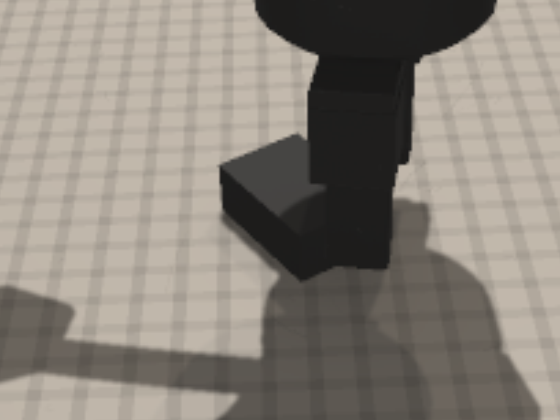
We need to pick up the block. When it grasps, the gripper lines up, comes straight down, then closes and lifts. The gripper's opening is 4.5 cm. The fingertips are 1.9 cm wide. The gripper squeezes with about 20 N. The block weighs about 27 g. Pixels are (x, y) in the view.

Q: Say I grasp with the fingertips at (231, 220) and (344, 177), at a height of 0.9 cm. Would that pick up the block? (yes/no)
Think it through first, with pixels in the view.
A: Way in: clear.
The fingers overlap it by 1.0 cm from their tips.
Width at the pads: 3.2 cm
Once gripped, the pads press on it head-on.
Weight: about 27 g
Center of mass: (299, 204), 0.5 cm horizontally from the middle of where it's gripped
The pads can hold that.
Answer: yes
